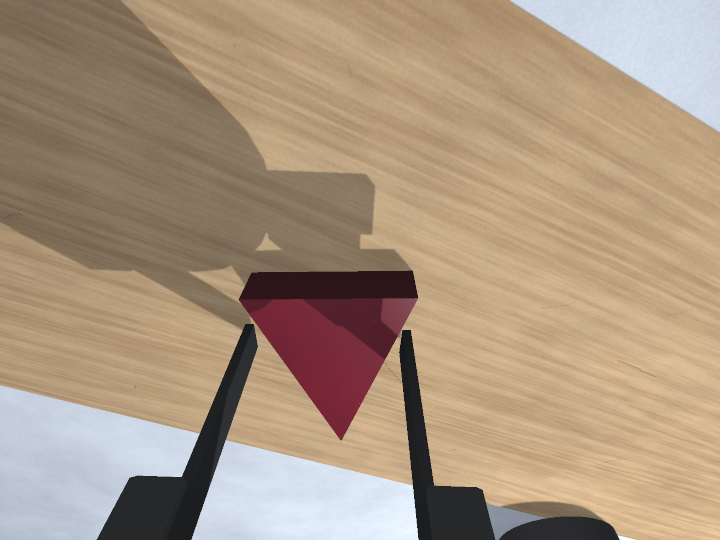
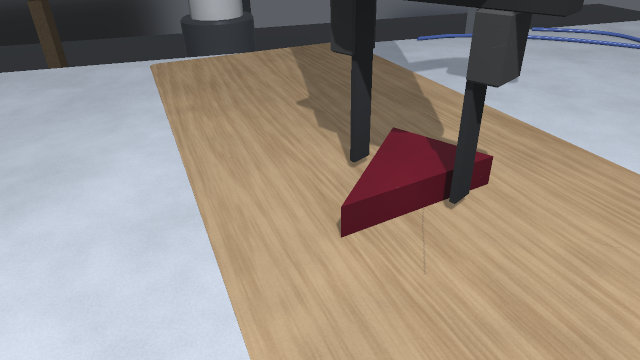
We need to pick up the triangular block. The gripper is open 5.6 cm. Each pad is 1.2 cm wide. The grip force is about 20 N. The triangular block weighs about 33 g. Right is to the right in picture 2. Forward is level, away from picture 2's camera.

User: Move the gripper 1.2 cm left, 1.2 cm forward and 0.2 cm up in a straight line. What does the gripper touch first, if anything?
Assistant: The triangular block
